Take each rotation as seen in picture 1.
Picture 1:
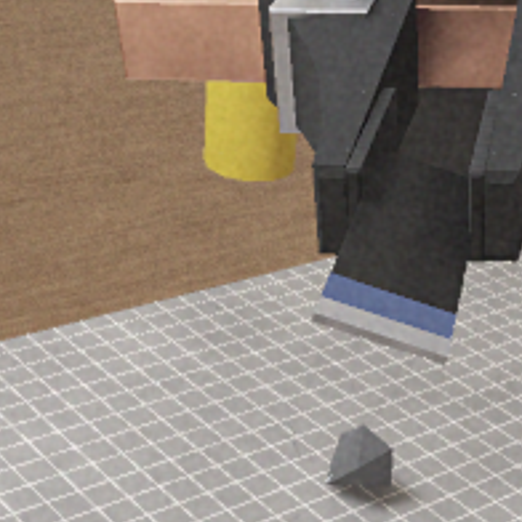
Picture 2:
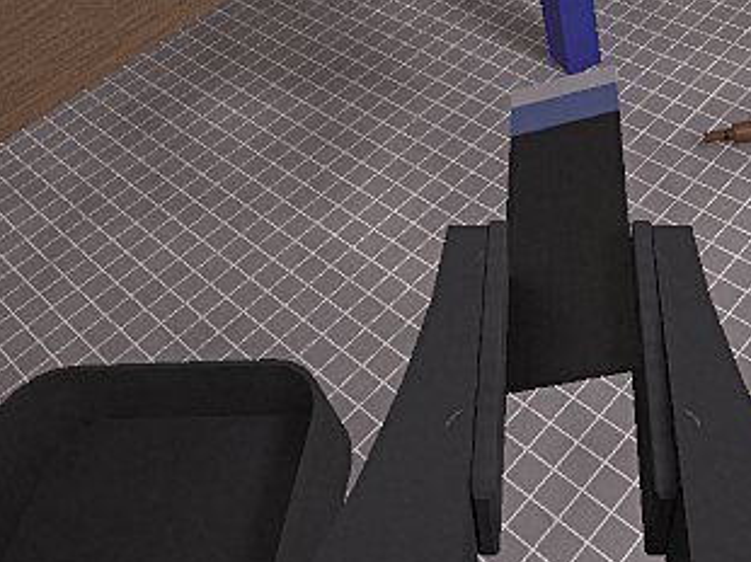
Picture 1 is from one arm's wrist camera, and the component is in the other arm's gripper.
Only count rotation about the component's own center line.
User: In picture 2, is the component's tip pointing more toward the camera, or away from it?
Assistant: Away
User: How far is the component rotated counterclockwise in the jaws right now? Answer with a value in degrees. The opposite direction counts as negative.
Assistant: -18
